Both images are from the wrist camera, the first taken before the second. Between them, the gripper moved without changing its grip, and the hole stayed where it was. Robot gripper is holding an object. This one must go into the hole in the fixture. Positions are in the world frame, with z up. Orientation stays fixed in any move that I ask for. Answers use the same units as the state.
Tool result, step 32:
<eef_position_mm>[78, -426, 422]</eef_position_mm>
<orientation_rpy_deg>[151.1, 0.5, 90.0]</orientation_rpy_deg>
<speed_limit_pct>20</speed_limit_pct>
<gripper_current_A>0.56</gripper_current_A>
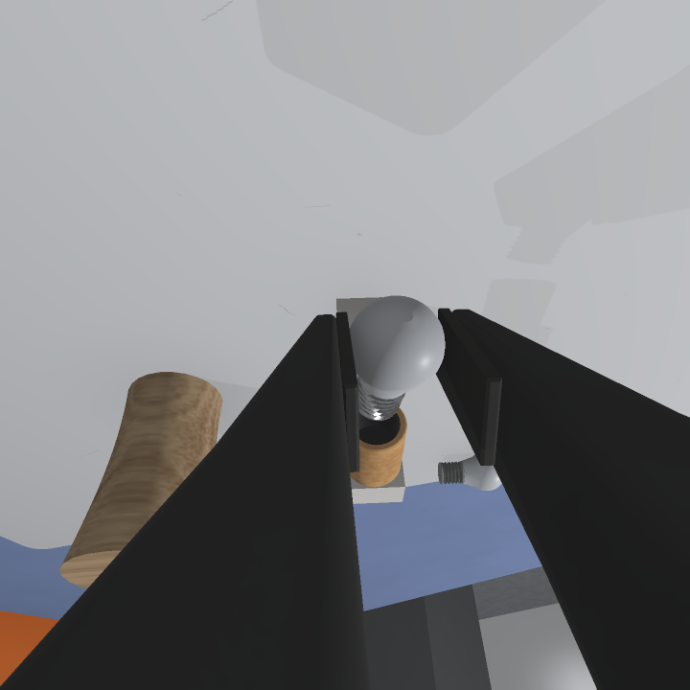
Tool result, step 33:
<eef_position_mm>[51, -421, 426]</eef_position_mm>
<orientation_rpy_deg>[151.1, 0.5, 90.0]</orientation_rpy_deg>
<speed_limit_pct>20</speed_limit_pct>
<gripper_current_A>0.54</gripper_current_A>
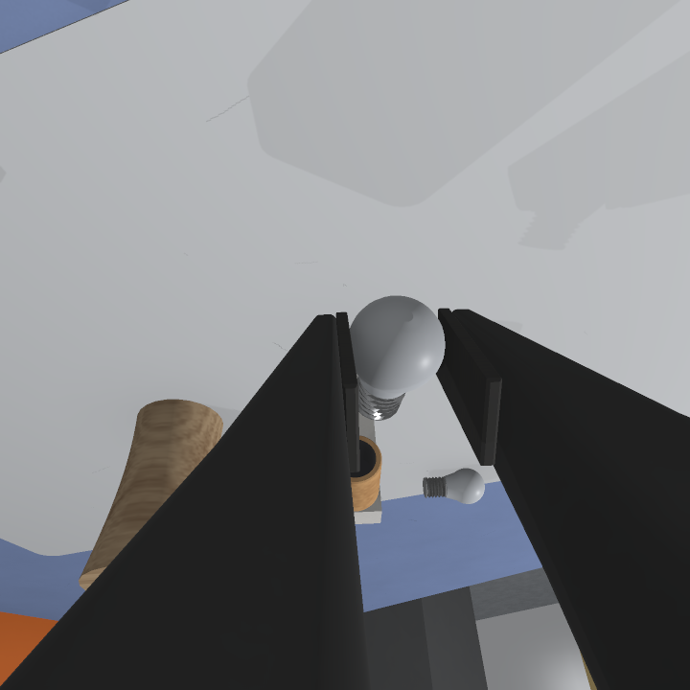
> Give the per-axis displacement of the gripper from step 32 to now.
[-27, 5, 4]
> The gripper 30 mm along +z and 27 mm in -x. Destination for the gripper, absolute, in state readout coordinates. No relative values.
[24, -421, 456]
